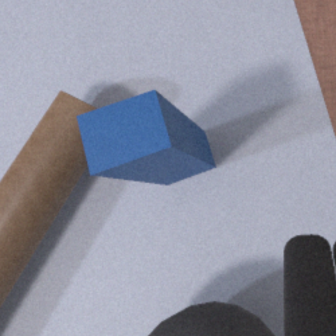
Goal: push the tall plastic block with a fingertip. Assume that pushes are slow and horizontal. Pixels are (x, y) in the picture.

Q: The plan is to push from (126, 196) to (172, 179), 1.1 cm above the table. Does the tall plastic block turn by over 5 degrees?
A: Yes
